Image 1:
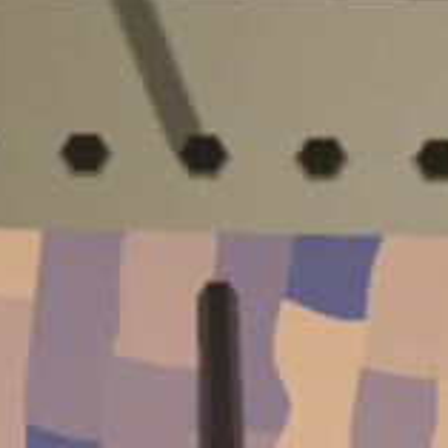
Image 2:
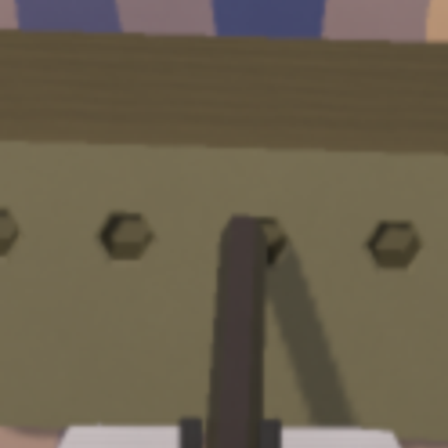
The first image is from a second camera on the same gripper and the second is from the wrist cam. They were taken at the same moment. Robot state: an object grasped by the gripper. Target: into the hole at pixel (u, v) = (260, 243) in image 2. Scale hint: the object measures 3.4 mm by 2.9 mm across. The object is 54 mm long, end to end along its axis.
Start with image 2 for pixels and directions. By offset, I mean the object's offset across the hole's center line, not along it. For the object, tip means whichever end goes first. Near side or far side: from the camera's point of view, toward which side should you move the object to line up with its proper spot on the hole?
Far side

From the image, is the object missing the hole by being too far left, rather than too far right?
Yes

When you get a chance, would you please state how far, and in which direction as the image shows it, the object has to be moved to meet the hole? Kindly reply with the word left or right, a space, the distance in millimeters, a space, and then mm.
right 1.2 mm
